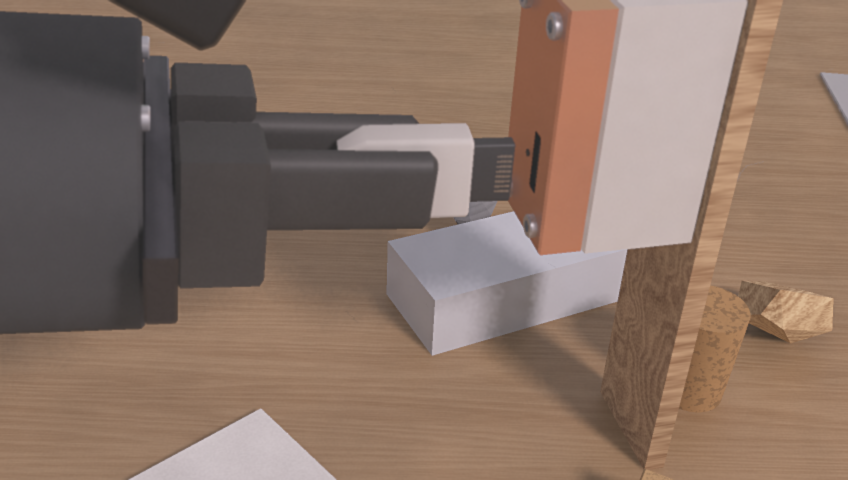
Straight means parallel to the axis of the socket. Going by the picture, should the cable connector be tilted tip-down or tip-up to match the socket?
tip-up
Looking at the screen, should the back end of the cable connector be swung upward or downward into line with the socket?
downward
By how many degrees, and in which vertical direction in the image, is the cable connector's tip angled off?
3° down
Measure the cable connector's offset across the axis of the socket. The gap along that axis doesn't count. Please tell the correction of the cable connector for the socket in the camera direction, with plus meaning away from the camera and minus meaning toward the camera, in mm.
+11.0 mm
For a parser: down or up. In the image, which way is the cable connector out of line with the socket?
down
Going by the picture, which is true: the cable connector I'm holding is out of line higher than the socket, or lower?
lower
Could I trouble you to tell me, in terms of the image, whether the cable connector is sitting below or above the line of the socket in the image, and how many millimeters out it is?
Below, 1.1 mm
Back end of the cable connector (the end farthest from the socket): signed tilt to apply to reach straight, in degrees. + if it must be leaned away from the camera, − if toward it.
-5°
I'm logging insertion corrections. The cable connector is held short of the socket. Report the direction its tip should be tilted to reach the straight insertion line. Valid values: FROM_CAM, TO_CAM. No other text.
FROM_CAM
